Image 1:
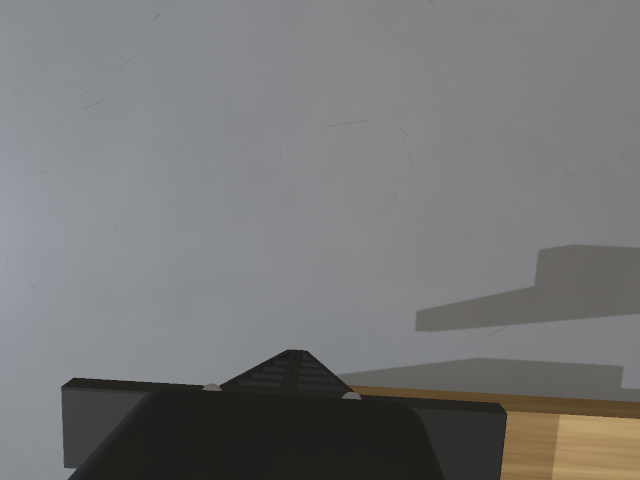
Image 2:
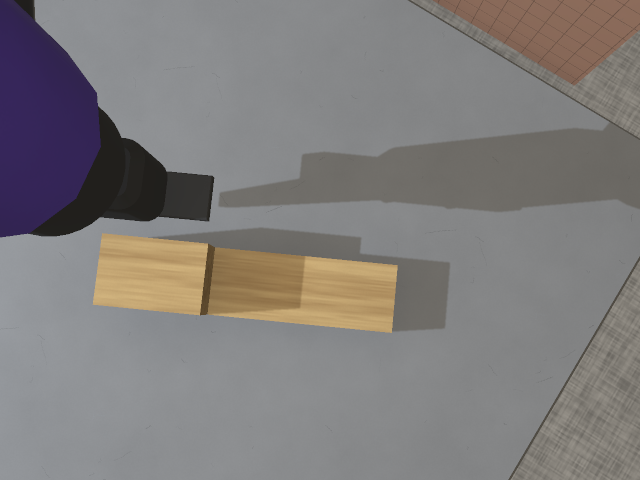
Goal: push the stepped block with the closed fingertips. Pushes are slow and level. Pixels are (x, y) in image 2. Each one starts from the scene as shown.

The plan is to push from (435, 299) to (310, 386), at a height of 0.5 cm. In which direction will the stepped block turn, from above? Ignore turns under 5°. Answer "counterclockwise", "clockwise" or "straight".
clockwise

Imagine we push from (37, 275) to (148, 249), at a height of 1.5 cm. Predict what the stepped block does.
It slides, and turns clockwise by about 5° (seen from above).

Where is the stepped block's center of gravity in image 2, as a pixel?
(219, 281)

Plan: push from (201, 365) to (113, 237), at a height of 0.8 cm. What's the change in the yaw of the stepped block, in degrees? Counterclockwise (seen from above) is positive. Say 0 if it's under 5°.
-24

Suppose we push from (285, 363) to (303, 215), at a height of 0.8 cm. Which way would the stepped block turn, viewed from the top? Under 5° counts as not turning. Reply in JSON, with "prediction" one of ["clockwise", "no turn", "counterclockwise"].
{"prediction": "counterclockwise"}

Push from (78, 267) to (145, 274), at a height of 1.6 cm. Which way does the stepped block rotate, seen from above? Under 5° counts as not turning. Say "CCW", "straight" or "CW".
straight

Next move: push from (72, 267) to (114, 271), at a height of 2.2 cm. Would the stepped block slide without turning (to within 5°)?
Yes

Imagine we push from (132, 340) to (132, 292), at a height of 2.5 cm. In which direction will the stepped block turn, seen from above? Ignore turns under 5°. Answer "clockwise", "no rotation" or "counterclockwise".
clockwise

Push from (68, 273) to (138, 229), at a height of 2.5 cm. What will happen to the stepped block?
It slides, and turns clockwise by about 15° (seen from above).

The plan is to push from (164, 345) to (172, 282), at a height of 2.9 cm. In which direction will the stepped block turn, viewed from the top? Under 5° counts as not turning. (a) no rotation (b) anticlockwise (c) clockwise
c

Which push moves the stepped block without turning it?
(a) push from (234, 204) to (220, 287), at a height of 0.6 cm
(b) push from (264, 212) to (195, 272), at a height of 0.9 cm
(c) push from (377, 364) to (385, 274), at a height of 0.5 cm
(a)

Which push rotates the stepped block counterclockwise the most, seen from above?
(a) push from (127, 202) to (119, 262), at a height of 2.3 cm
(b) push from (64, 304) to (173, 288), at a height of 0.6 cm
(a)
